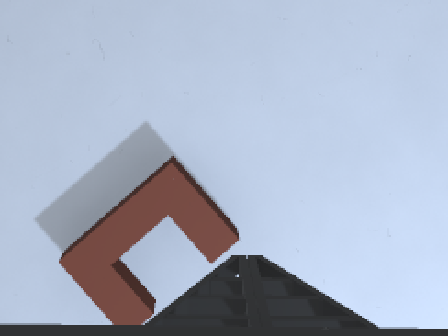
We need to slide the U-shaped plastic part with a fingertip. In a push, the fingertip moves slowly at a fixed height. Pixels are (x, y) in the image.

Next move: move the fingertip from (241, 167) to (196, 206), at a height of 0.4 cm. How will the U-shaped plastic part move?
It slides along with almost no turn.
